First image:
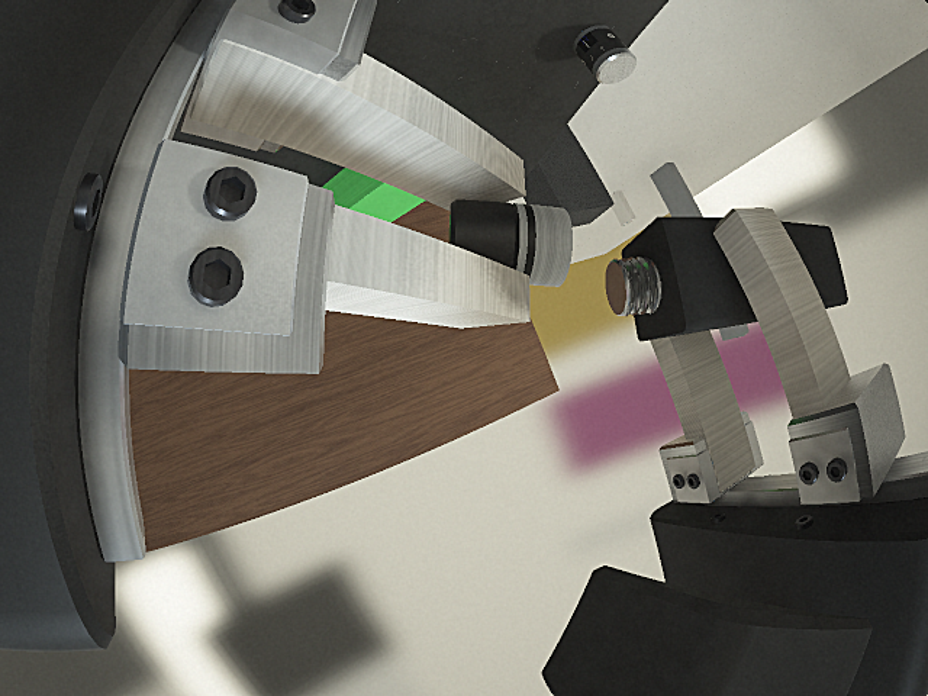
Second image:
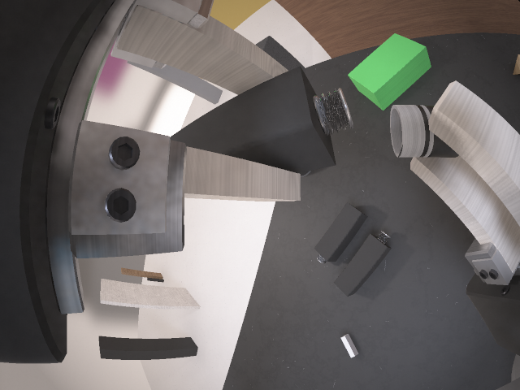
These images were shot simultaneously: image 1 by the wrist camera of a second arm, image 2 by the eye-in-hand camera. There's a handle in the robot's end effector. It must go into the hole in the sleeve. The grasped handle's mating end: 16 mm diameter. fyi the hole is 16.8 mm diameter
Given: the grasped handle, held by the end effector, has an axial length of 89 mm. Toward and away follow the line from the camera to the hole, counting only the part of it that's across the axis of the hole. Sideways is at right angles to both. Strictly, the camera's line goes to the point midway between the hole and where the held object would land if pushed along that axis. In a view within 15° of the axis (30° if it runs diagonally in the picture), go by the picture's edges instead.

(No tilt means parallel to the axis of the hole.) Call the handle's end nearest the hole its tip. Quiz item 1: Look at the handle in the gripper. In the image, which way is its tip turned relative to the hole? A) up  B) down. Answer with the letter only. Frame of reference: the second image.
A
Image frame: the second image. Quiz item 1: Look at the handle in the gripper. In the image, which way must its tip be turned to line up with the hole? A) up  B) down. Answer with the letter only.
B
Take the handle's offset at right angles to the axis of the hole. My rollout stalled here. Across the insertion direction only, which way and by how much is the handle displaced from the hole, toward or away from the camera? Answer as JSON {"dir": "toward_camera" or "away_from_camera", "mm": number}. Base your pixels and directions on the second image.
{"dir": "toward_camera", "mm": 2.5}
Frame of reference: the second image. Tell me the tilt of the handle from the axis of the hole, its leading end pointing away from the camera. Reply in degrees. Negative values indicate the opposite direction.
-3
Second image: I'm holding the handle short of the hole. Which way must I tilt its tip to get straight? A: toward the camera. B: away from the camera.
B
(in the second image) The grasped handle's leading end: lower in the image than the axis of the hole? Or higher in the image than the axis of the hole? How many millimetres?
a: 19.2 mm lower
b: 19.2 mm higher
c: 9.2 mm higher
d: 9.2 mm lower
c
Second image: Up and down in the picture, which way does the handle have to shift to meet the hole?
Down
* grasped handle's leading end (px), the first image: (615, 288)
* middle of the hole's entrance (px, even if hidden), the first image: (558, 247)
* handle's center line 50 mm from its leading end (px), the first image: (748, 276)
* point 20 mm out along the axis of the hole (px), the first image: (629, 255)
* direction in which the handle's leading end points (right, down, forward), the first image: [-0.99, 0.14, 0.05]
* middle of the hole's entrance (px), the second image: (396, 131)
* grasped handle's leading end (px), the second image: (348, 107)
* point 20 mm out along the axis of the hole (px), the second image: (345, 132)
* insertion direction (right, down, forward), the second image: [0.91, -0.01, -0.42]
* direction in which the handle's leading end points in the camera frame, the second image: [0.84, -0.18, -0.51]
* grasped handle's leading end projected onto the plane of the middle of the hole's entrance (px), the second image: (395, 105)
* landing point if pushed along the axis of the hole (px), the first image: (553, 283)
